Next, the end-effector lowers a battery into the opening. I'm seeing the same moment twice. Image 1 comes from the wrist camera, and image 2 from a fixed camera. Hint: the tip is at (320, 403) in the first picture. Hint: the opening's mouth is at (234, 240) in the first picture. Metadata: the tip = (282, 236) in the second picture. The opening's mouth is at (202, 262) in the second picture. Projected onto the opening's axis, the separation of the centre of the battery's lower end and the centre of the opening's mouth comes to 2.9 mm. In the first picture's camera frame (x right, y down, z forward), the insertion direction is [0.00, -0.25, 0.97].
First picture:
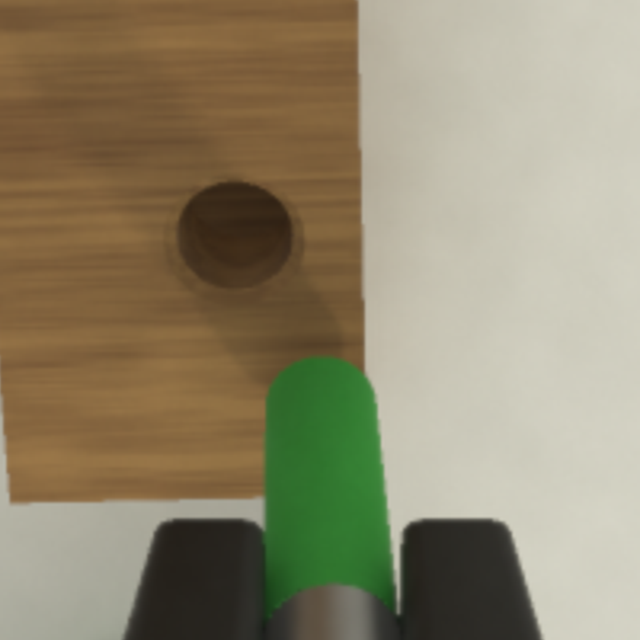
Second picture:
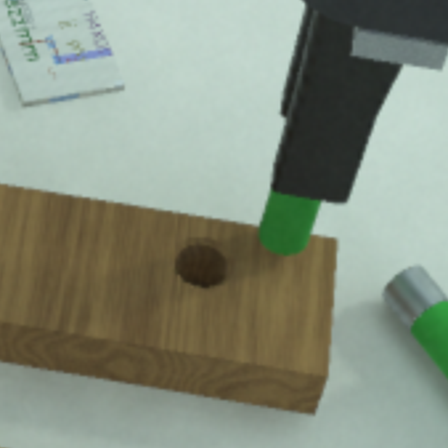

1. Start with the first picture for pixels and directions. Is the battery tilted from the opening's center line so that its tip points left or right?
Left

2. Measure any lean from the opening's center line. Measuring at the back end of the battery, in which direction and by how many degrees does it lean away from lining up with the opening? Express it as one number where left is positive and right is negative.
-2°

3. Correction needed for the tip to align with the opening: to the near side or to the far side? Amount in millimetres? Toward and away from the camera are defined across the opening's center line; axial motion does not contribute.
Near side, 14.7 mm

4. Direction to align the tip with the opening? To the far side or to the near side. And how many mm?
Near side, 14.7 mm
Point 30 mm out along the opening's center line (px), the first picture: (211, 407)
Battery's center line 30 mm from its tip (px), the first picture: (330, 612)
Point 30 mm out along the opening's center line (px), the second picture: (225, 169)
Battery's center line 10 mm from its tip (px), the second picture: (292, 205)
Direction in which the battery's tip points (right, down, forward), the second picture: [-0.06, 0.62, 0.78]
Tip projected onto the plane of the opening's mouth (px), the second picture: (280, 245)
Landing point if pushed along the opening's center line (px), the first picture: (321, 388)
